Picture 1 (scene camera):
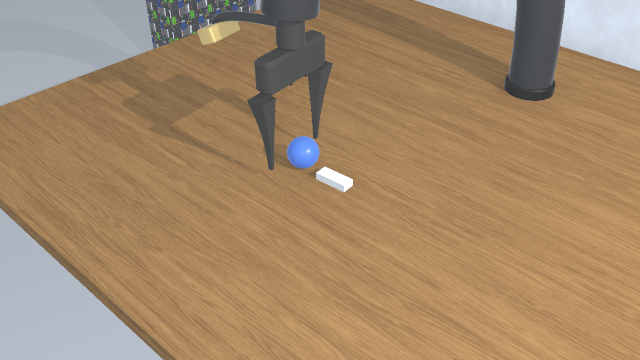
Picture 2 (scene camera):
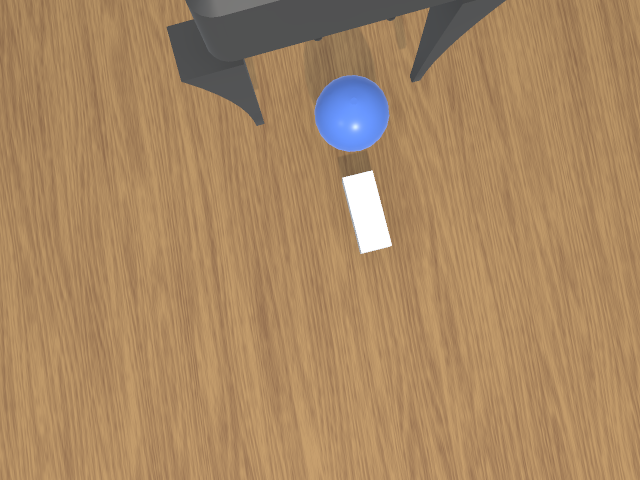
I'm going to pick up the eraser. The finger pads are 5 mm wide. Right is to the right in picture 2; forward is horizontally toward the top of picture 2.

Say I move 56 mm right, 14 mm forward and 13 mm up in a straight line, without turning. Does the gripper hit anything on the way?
Yes
